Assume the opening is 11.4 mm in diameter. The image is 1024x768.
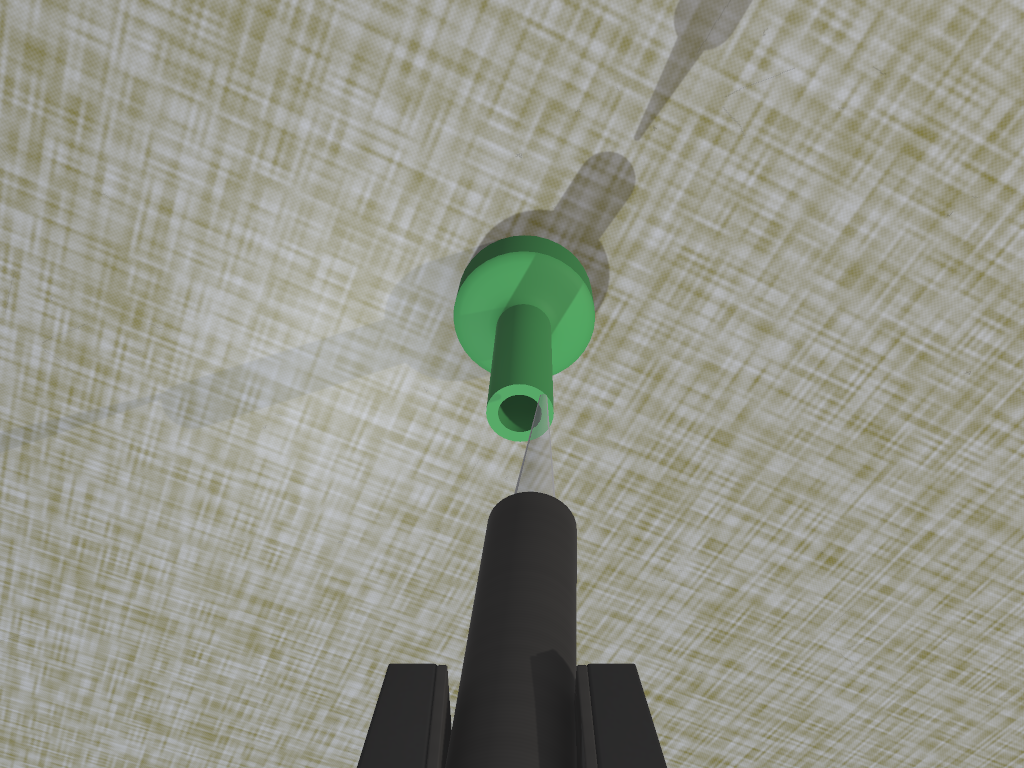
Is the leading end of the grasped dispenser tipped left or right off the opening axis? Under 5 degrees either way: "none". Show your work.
Leading end at (543, 397)
50 mm back along its center line: (532, 525)
If it were straight, that would be at (544, 533)
The difference has a component of 12.6 px left
At about 5.38 px/mm, that's 12.6 / 5.38 = 2.3 mm
Its tail end leans asin(2.3 / 50) = 3° that way, so its leading end points right
=> none
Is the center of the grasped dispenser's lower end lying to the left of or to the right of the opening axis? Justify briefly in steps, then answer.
Leading end at (543, 397), opening at (519, 413)
Gap along the axis ≈ 6.7 mm
Pushed straight in, it lands at (543, 383)
Its miss has a component of 22.8 px right
Scale that way ≈ 3.91 px/mm
Offset = 22.8 / 3.91 = 5.8 mm
=> Right
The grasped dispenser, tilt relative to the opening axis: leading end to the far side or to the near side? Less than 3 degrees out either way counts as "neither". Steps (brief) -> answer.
If it were straight, the grasped dispenser would be seen about 31° from end-on
It's seen about 29° from end-on
Its tail end leans 31 - 29 = 2° to the near side, so its leading end points to the far side
=> neither
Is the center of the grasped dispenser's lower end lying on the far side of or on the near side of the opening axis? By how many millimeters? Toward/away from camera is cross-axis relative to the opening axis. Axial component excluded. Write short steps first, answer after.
Leading end at (543, 397), opening at (519, 413)
Gap along the axis ≈ 6.7 mm
Pushed straight in, it lands at (543, 383)
Its miss has a component of 30.4 px to the near side
Scale that way ≈ 3.36 px/mm
Offset = 30.4 / 3.36 = 9.0 mm
=> 9.0 mm to the near side
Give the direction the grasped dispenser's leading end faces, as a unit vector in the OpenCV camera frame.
[0.08, -0.46, 0.88]
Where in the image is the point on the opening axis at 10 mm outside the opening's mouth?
(518, 435)
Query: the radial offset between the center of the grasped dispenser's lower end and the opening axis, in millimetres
10.8
